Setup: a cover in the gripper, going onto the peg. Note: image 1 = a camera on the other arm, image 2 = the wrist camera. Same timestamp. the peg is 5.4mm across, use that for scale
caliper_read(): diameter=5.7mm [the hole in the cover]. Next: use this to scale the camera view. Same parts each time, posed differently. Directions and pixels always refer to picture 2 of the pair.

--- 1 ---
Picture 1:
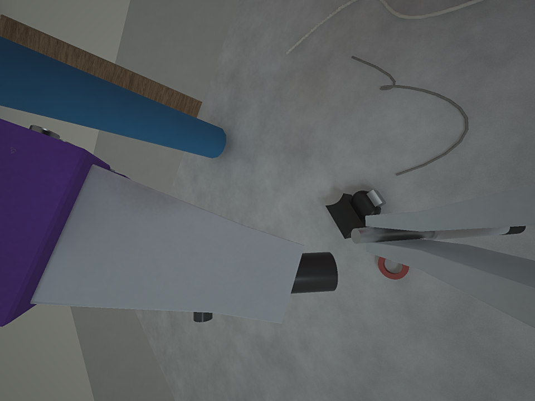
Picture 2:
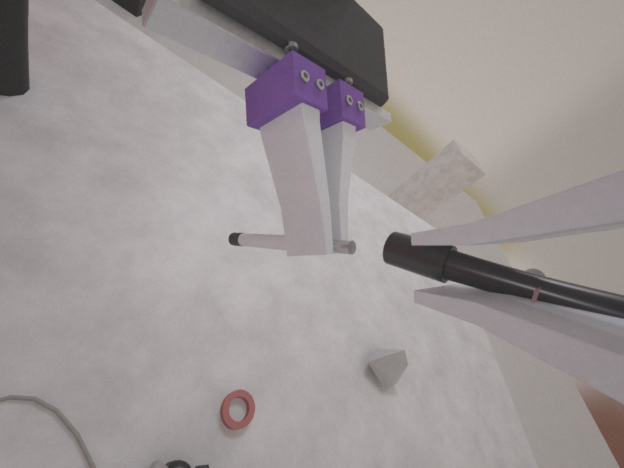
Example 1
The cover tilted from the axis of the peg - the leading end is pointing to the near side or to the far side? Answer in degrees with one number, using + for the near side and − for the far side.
+1
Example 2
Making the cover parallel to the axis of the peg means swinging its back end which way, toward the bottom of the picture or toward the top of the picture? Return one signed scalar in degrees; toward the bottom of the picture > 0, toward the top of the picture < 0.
-12
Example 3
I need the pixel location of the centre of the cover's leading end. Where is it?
[391, 247]
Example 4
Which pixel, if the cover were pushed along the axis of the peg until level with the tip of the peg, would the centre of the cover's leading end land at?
[368, 246]
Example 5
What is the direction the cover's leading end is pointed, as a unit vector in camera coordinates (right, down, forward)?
[-0.71, -0.23, 0.67]
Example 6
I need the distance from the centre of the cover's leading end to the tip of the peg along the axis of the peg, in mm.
10.3

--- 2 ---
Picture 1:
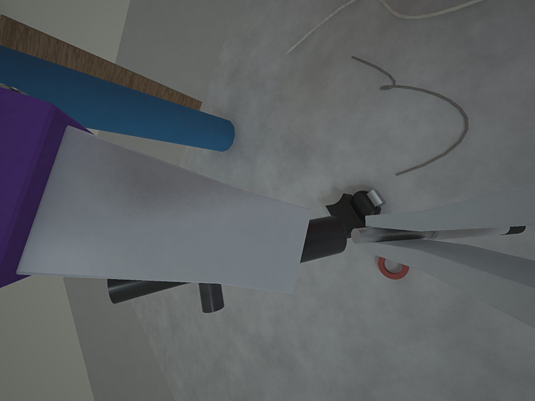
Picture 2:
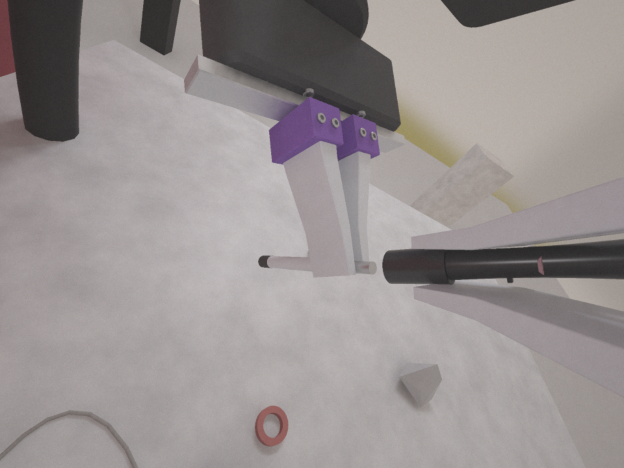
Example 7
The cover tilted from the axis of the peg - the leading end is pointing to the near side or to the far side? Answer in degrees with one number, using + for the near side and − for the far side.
+6
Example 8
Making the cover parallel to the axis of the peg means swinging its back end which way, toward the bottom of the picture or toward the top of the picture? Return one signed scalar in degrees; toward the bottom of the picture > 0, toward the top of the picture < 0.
+5
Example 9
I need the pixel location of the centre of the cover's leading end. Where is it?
[390, 266]
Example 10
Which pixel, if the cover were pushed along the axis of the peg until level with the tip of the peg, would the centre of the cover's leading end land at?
[371, 265]
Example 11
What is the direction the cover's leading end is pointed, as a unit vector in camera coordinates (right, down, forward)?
[-0.74, 0.11, 0.66]
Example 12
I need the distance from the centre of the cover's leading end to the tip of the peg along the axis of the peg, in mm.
9.0
